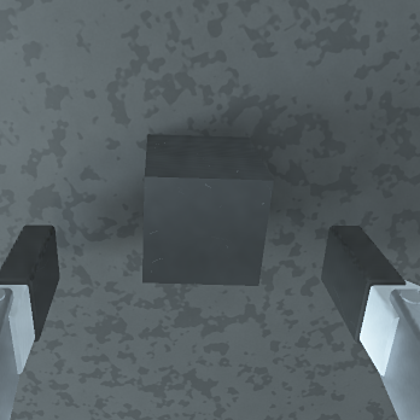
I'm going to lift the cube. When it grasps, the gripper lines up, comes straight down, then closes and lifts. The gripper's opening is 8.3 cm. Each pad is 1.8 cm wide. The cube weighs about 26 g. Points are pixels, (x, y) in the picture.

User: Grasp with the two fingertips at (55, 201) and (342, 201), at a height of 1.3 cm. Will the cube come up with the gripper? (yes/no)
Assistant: yes
